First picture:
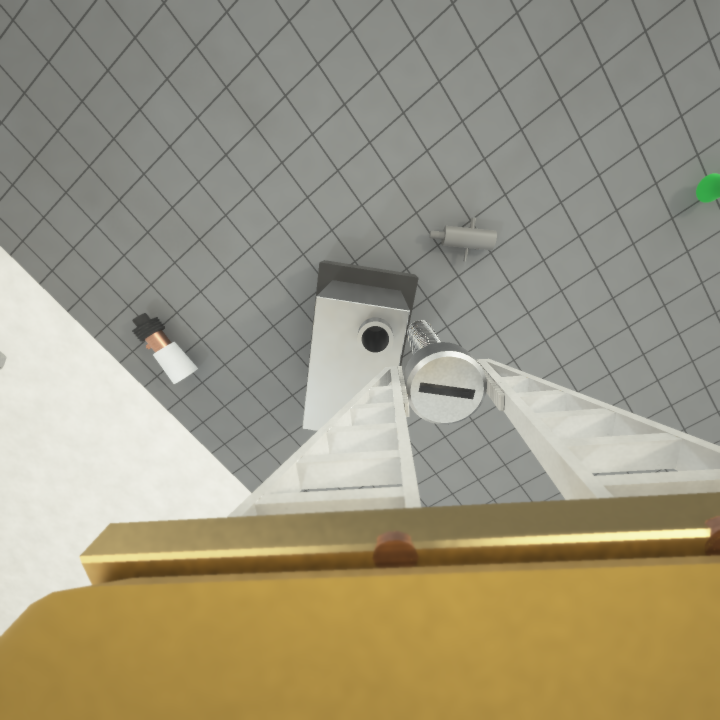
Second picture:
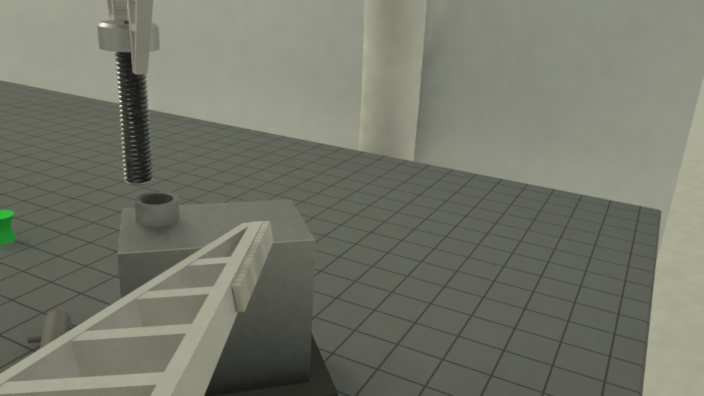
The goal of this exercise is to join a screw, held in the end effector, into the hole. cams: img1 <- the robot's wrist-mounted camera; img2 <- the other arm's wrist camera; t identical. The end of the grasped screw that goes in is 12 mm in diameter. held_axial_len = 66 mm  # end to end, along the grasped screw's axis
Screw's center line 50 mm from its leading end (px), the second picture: (130, 63)
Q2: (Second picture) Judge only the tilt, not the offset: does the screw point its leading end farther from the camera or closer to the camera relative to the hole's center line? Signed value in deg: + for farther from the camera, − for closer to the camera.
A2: 0
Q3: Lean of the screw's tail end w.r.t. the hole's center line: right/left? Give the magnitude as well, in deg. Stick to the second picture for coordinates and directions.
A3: 0 degrees
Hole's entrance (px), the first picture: (375, 339)
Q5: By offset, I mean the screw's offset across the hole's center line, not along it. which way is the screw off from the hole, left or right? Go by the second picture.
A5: left
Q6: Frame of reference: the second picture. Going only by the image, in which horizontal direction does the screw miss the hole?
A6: Leftward
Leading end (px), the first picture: (419, 332)
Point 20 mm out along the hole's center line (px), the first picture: (375, 352)
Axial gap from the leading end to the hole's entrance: 1.3 mm
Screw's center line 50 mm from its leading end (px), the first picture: (437, 371)
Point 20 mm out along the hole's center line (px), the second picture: (154, 151)
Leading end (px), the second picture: (138, 181)
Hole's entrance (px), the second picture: (156, 198)
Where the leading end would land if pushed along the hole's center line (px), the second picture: (139, 184)
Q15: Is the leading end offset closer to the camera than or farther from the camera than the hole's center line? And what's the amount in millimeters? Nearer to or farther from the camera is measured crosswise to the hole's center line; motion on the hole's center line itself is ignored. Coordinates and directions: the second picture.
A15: Farther, 19.5 mm
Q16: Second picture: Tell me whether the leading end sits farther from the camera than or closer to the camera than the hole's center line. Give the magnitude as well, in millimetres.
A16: Farther, 19.5 mm
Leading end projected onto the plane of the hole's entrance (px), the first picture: (419, 331)
